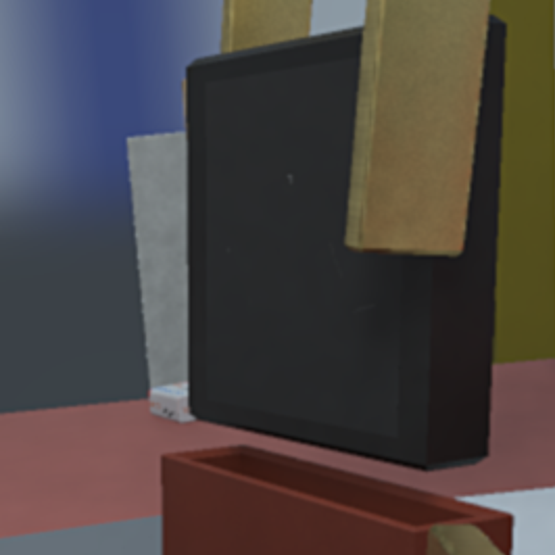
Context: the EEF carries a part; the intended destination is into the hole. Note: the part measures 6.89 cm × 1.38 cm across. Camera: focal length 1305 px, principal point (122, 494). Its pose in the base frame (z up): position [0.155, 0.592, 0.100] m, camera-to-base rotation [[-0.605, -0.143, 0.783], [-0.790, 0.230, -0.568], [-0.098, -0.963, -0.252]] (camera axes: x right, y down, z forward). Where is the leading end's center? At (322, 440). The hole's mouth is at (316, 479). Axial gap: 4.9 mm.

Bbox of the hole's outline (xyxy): [179, 446, 488, 523]
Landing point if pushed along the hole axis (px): (322, 466)
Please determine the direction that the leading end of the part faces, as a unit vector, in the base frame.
[0.01, 0.09, -1.00]
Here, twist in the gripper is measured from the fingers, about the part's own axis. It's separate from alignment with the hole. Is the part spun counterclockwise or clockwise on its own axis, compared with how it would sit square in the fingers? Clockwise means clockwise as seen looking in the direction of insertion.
Counterclockwise
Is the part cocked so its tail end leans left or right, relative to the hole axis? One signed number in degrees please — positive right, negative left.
0
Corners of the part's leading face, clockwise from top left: (198, 420), (241, 415), (475, 464), (426, 472)
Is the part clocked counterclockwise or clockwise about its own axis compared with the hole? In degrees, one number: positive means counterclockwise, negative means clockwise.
2
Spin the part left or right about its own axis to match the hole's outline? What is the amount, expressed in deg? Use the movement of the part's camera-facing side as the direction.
2° left
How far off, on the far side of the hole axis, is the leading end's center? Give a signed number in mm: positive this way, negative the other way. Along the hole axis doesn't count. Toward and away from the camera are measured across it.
12.0
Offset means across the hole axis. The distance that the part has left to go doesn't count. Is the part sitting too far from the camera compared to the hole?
Yes
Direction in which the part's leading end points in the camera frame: [0.02, 0.98, 0.21]
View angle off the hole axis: 78°
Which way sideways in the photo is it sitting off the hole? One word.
right
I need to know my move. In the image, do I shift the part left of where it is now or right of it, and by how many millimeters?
Left of it, 1.0 mm
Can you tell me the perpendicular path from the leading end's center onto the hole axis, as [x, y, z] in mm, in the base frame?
[-7.7, 9.3, 0.7]
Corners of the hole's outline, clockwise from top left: (179, 454), (241, 446), (488, 512), (416, 523)
